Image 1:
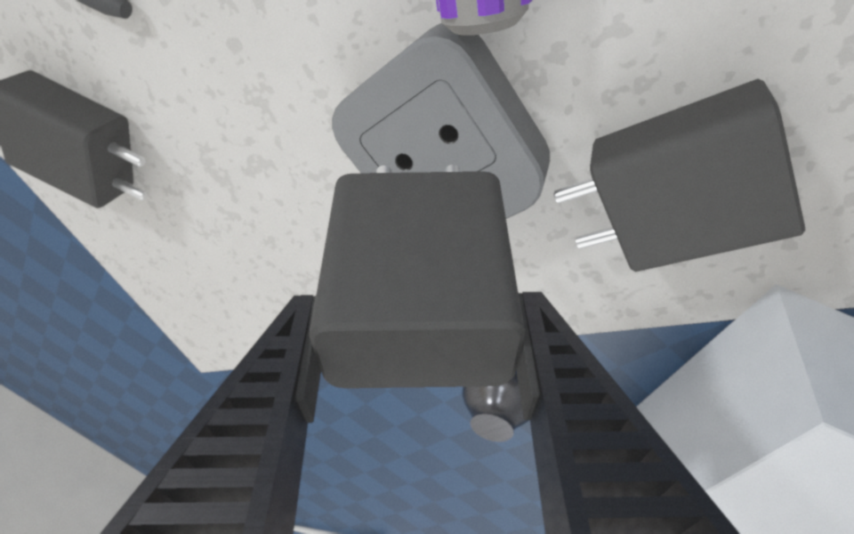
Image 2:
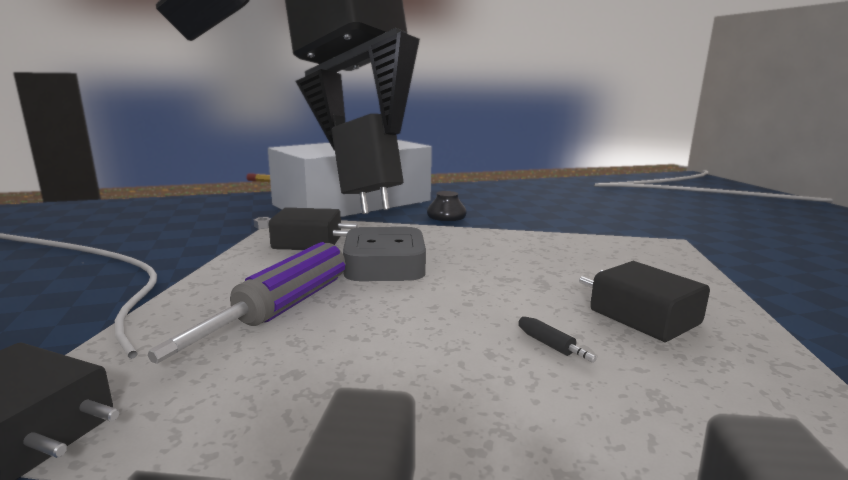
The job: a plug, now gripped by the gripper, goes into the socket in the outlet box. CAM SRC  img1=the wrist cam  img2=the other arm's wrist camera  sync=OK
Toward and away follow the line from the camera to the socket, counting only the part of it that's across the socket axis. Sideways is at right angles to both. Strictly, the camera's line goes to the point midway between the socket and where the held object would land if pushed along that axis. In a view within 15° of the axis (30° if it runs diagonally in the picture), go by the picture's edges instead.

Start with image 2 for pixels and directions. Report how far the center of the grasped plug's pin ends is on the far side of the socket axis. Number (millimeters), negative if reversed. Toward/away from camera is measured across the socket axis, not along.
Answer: -0.2
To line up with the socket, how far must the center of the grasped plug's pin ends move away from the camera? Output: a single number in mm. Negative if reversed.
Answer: 0.2
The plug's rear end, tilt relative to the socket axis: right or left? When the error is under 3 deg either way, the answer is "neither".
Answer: left
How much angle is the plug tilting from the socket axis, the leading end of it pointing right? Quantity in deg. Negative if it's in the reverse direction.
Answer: 8
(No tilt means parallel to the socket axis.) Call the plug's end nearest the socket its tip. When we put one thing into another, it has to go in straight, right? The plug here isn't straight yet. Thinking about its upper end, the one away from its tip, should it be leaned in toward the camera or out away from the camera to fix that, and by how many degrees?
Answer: In toward the camera, 19 degrees.
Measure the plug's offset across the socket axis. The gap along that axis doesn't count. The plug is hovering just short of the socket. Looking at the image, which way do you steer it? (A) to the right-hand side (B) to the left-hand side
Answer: A
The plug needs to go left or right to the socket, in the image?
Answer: Right
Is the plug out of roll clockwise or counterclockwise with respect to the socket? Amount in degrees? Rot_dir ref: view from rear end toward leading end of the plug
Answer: clockwise, 39 deg
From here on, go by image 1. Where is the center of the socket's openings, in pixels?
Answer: (425,148)
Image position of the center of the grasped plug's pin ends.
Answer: (418,170)
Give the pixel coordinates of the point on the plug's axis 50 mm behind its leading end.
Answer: (418,316)
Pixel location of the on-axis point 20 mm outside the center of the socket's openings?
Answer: (404,178)
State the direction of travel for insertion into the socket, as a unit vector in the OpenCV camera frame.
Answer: [0.30, -0.60, 0.74]
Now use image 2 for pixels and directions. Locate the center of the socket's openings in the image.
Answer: (385,240)
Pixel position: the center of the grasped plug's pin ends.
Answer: (375,211)
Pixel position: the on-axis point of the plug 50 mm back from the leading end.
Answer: (364,138)
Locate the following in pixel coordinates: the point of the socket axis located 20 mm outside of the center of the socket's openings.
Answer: (384,212)
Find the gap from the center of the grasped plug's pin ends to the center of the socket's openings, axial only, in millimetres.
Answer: 21.1 mm
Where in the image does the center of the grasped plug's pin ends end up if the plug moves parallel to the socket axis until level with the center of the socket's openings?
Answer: (376,241)
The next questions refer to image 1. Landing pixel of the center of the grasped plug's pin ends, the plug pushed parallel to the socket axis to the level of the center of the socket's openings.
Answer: (439,139)
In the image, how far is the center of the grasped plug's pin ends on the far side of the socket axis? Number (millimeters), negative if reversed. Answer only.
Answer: -5.8
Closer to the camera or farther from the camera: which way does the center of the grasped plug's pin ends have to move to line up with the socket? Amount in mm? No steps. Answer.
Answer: farther, 5.8 mm
